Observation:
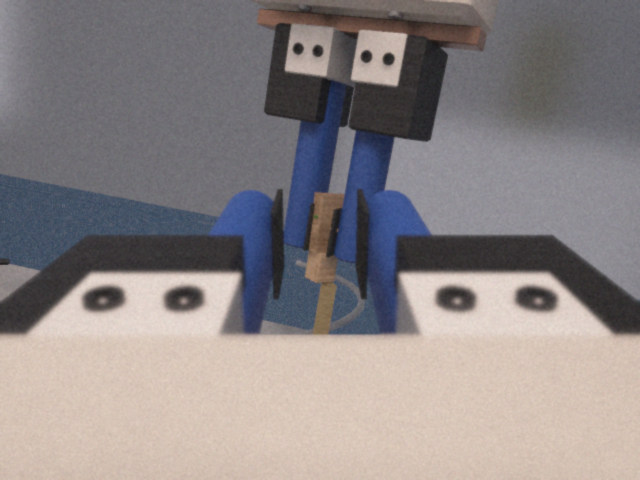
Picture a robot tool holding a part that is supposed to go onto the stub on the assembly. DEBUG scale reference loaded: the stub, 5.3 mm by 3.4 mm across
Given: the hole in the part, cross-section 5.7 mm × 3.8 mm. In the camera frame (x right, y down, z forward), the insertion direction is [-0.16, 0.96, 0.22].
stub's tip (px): [329, 282]
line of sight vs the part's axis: 74°
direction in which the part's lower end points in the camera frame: [-0.15, 0.97, 0.21]
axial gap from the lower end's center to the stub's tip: 0 mm
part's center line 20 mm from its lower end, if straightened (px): [327, 231]
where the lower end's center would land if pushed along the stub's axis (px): [319, 280]
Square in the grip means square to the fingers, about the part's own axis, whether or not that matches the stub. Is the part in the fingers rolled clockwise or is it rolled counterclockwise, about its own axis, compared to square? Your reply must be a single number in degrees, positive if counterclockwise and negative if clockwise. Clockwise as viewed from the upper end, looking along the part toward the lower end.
-24
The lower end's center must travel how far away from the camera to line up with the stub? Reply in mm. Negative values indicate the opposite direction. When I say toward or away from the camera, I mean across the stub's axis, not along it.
-1
